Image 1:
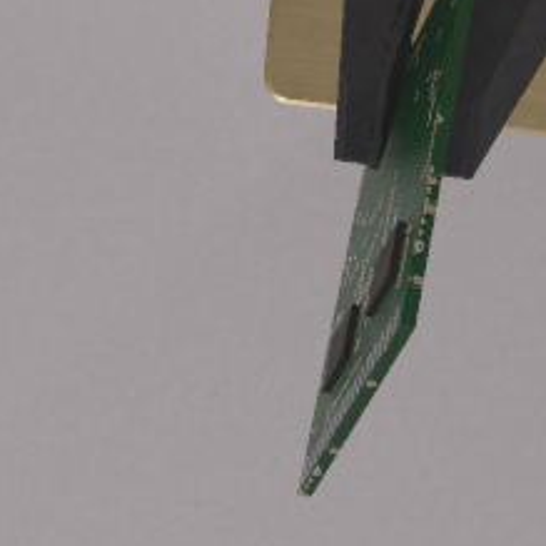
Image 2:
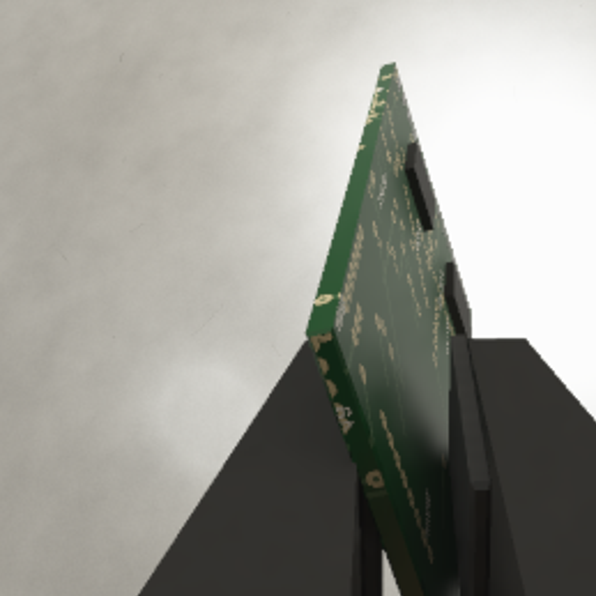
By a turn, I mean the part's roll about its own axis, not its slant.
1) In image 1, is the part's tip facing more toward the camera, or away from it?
Toward
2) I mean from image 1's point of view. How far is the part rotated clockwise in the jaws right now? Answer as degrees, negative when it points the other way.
16
